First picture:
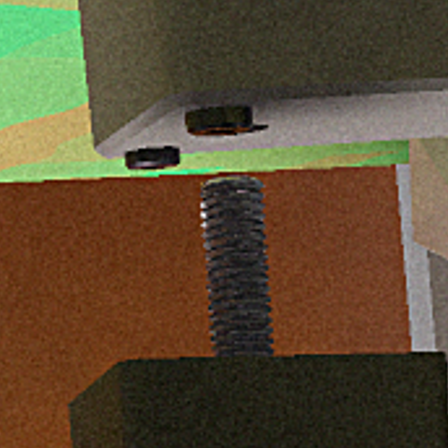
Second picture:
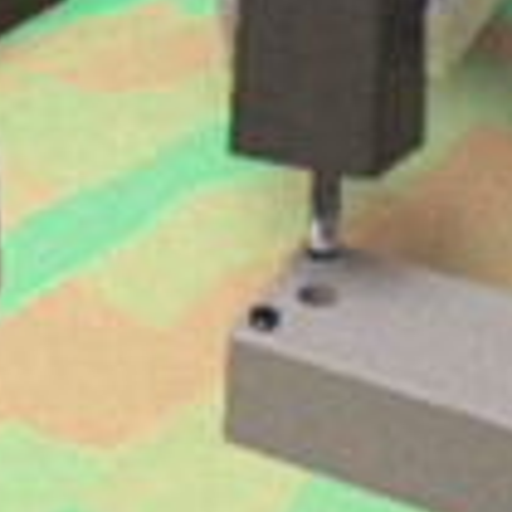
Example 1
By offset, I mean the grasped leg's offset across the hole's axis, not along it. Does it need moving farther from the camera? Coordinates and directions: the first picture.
Yes.
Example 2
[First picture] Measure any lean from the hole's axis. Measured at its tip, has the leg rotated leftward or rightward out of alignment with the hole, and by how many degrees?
Rightward, 2°
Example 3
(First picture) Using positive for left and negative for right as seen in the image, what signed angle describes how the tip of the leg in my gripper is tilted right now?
-2°
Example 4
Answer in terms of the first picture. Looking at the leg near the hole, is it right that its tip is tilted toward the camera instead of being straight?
No
